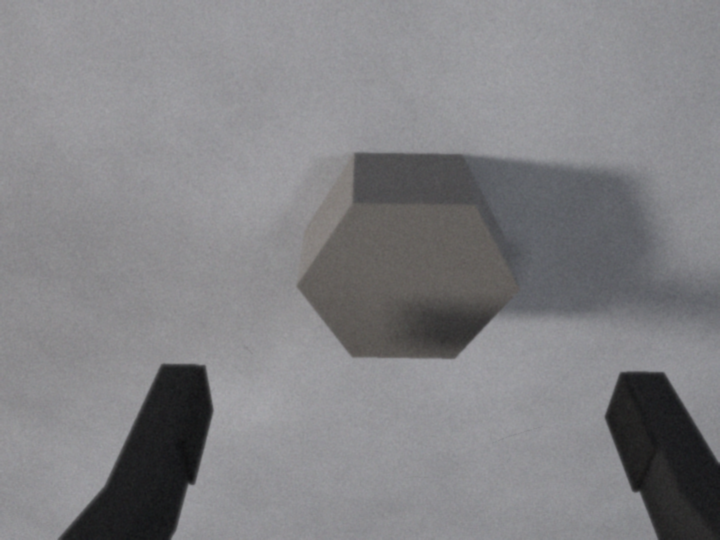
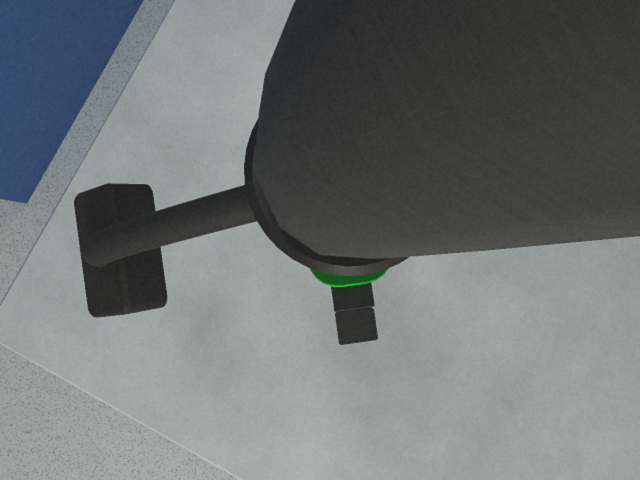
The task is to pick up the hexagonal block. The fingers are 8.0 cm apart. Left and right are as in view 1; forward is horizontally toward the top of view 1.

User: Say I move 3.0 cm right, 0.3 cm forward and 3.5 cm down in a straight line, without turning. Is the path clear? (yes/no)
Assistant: no
